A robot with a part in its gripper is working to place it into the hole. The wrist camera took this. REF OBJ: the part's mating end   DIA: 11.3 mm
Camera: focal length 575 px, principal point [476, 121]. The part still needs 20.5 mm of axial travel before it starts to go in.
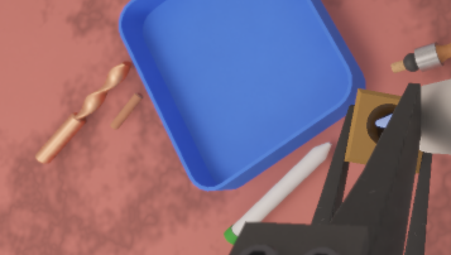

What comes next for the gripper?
Swing the part's back end 20° left, pivoting on its leading end. Shift the part 2 mm right. Then push it straight in.

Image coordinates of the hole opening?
[388, 125]

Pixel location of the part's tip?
[378, 123]

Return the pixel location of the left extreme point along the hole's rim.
[366, 125]

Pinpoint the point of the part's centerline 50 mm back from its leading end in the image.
[426, 119]

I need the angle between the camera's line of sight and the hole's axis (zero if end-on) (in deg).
4°

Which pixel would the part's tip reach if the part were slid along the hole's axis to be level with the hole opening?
[382, 125]
